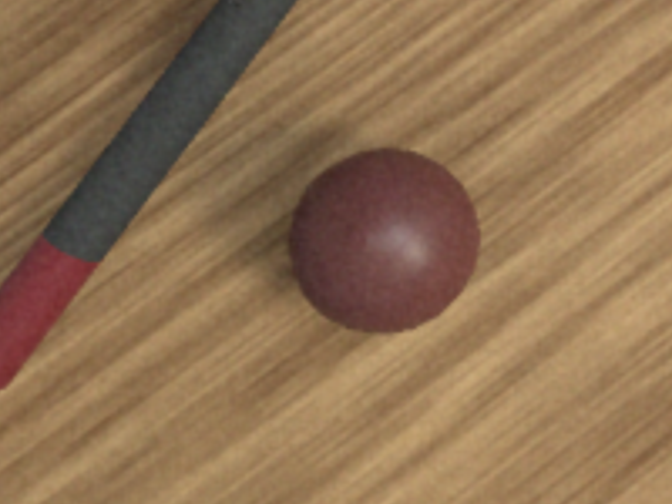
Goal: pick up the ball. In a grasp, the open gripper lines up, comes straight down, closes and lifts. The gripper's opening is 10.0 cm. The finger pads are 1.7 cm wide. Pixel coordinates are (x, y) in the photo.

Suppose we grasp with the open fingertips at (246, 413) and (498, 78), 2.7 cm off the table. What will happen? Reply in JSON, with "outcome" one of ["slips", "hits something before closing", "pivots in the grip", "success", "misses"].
{"outcome": "success"}
